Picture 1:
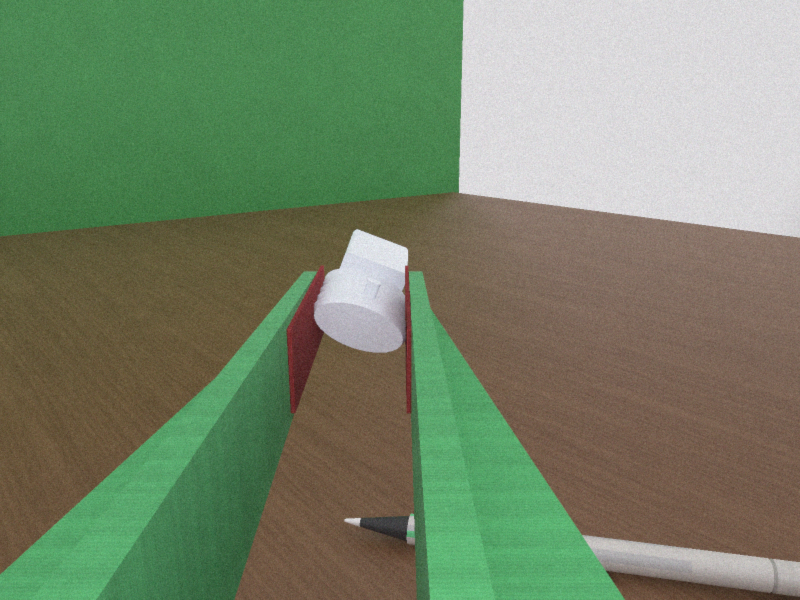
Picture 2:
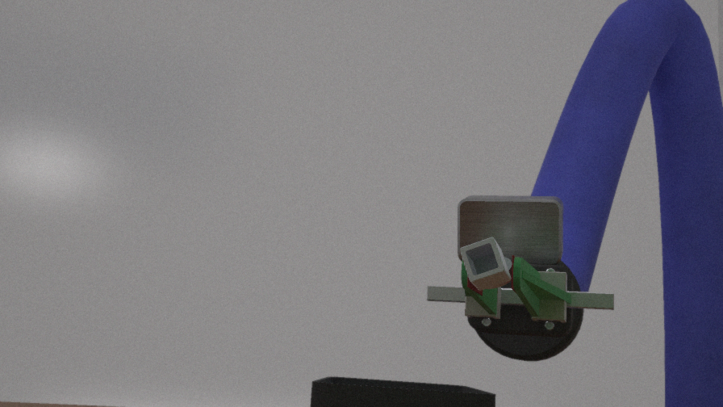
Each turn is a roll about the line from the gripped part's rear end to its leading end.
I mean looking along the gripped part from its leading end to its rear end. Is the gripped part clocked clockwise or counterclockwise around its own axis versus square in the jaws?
Counterclockwise
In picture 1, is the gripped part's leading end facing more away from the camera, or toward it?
Away
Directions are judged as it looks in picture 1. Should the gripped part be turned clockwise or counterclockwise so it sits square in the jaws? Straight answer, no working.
Counterclockwise
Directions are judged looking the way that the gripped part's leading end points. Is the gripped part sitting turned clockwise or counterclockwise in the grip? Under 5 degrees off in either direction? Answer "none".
Clockwise
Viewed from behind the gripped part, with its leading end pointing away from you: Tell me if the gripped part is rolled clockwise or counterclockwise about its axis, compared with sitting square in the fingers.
Clockwise
